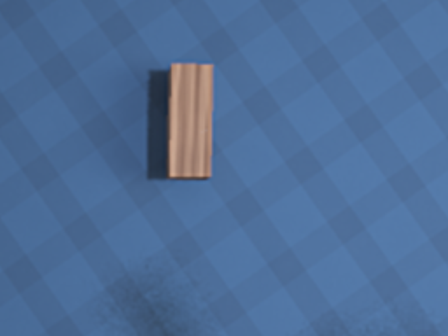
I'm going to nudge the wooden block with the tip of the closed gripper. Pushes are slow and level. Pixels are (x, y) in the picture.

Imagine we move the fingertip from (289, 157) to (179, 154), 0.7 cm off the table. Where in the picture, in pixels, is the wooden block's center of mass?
(189, 123)

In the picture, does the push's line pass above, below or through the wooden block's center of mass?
Below it

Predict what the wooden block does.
It slides, and turns clockwise by about 40° (seen from above).
